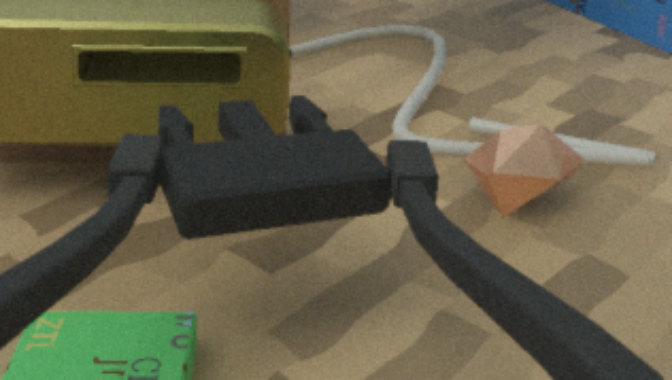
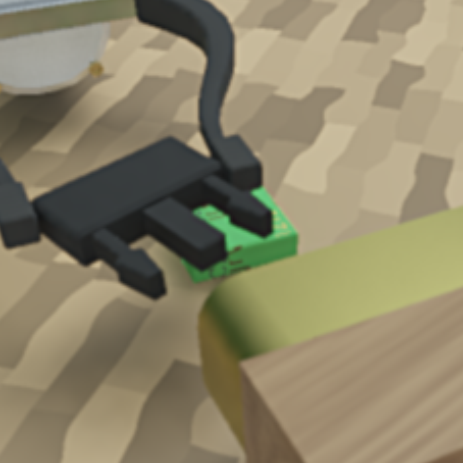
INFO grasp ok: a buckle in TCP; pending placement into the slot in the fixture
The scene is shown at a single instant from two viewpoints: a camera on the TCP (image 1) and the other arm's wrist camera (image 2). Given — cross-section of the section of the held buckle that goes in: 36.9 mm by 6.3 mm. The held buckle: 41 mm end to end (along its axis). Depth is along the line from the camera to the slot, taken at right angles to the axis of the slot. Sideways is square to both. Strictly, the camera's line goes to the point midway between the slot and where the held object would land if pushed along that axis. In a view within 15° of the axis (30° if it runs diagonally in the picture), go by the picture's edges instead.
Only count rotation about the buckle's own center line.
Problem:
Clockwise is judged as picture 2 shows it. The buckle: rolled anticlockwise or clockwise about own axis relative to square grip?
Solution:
anticlockwise
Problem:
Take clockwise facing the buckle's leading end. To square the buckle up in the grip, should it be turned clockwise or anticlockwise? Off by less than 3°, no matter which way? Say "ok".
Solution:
ok
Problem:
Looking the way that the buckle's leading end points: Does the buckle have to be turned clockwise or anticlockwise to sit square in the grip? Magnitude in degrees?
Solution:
anticlockwise, 2.2°
